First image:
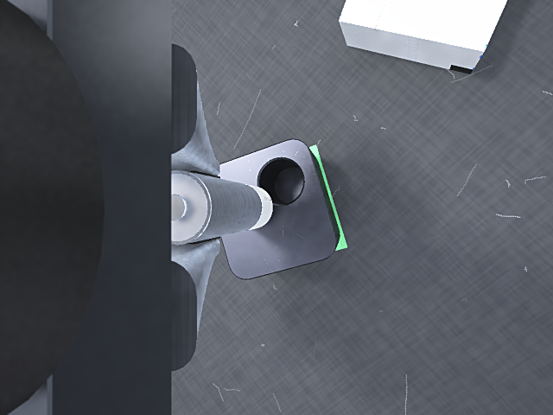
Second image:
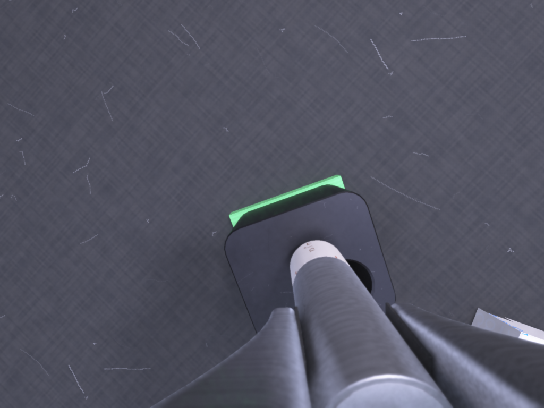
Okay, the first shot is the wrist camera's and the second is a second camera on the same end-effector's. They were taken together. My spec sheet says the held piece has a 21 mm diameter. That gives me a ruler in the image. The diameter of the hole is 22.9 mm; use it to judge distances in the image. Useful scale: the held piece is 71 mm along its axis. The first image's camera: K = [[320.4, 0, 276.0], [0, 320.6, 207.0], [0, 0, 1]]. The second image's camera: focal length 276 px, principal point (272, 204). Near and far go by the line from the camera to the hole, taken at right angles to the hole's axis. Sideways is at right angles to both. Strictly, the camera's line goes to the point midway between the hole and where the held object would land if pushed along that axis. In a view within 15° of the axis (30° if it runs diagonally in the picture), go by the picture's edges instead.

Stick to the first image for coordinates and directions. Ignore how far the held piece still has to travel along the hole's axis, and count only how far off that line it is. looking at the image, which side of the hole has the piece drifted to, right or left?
left

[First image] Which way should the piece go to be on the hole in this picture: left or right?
right

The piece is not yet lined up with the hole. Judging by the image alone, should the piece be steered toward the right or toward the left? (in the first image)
Toward the right

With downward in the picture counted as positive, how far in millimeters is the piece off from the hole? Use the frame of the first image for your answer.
+13.0 mm
